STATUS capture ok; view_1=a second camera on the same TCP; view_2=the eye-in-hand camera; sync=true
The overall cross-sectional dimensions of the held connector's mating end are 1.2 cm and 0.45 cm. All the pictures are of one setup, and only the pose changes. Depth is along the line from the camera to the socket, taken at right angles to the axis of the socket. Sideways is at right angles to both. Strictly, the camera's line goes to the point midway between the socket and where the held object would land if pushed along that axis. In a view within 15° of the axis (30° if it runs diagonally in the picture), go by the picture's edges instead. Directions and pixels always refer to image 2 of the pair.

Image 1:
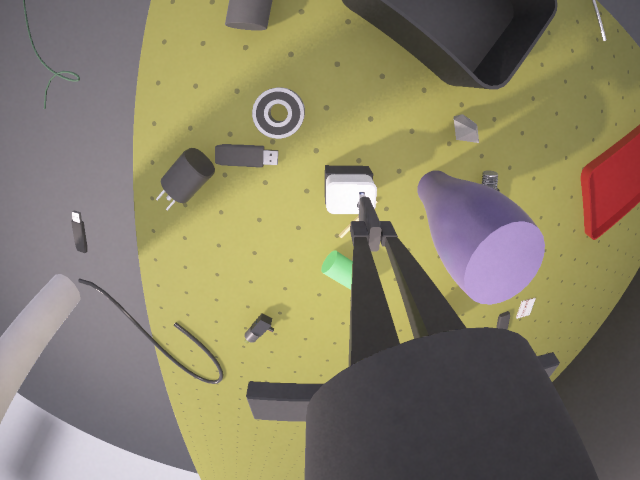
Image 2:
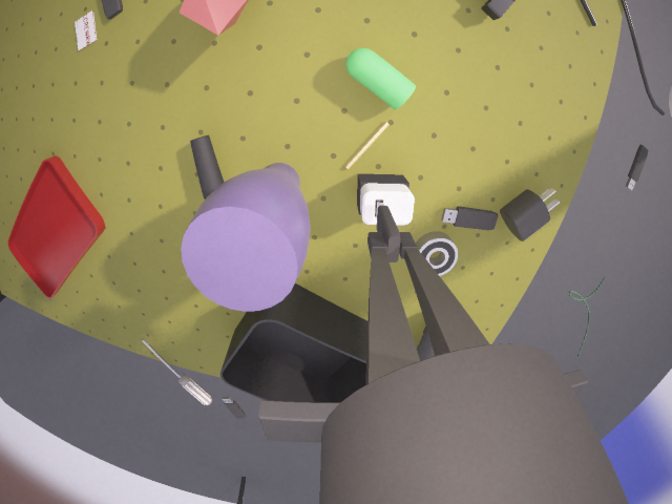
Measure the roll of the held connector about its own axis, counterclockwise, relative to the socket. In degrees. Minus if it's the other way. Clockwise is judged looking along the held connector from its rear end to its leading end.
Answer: 0
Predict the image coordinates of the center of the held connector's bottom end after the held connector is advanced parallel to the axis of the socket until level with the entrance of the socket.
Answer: (379, 208)

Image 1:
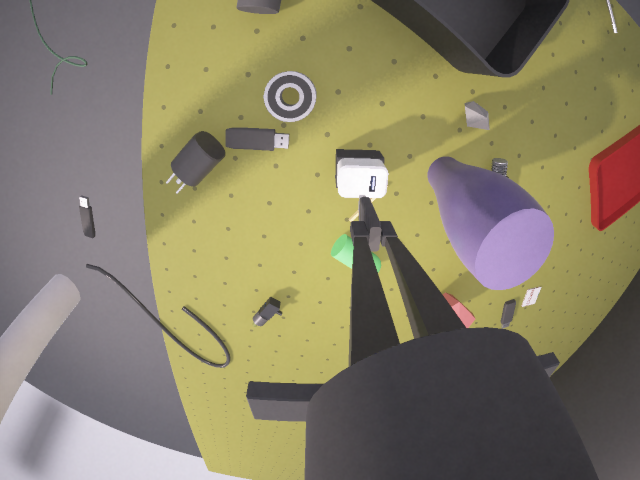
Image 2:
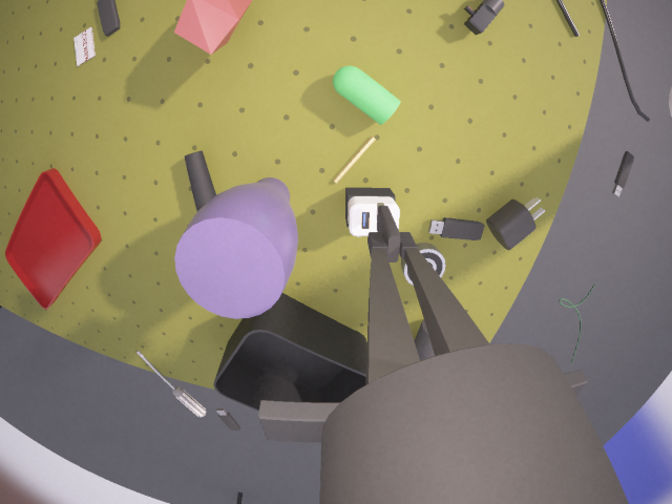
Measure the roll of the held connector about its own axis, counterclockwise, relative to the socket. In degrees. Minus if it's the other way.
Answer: 0
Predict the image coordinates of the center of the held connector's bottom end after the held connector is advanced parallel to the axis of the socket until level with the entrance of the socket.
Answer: (377, 206)

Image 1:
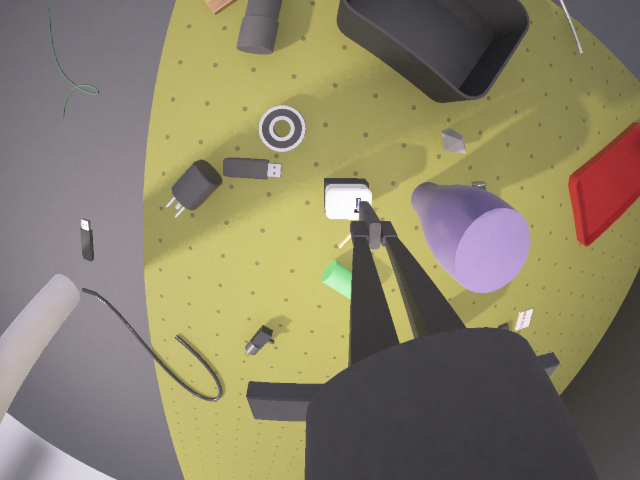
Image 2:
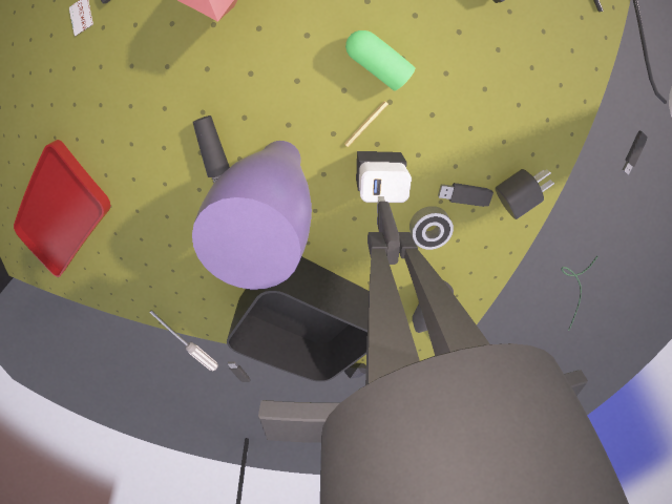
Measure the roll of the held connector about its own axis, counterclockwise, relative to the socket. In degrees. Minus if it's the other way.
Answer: 2
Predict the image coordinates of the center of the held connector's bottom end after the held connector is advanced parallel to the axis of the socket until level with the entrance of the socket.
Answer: (376, 191)

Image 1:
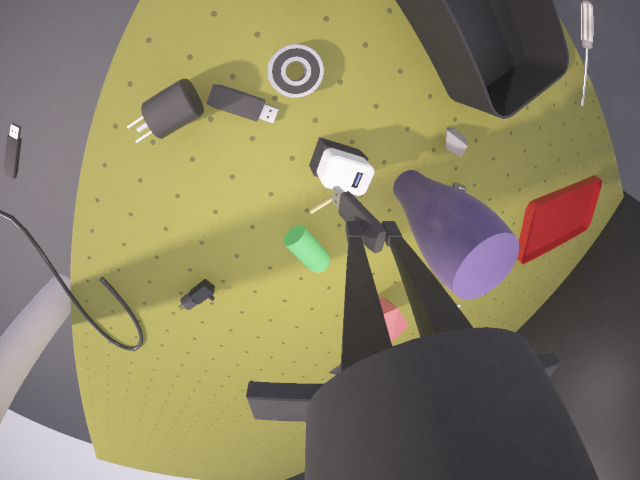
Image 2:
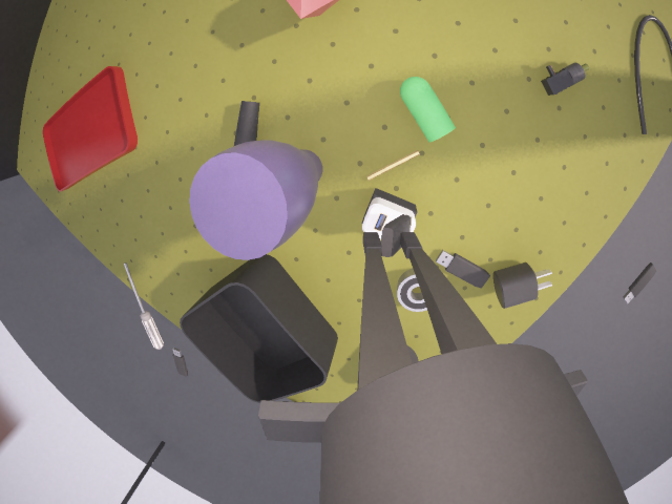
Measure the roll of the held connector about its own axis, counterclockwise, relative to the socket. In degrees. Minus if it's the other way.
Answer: 19
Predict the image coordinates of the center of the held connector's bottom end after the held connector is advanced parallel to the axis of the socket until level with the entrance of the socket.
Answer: (407, 219)
